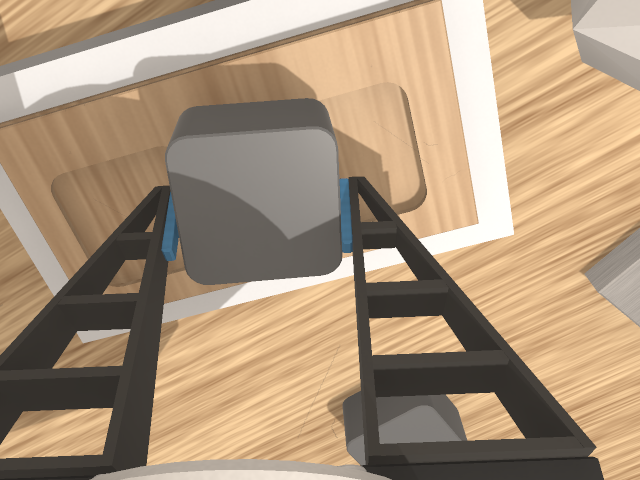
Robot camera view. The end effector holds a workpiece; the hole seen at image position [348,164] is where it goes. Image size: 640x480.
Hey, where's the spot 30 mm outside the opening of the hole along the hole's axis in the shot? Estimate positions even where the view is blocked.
(359,219)
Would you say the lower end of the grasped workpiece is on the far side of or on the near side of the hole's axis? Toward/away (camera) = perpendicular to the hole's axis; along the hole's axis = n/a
Near side
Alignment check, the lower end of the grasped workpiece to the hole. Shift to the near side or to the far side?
Far side
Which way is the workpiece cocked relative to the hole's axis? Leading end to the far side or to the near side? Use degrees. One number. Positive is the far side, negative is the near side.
2
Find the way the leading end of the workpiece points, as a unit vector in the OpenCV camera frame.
[-0.08, -0.48, 0.87]
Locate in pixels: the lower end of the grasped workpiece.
(259,173)
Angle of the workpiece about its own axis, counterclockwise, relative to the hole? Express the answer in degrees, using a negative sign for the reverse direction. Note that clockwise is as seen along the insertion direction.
-13
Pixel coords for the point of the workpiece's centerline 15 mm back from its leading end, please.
(258,198)
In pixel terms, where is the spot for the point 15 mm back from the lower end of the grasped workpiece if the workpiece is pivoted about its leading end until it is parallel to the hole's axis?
(256,200)
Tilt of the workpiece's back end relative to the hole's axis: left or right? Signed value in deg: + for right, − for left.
2
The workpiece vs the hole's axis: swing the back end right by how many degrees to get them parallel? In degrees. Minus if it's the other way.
-2
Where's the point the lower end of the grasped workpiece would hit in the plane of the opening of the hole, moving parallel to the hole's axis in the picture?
(260,158)
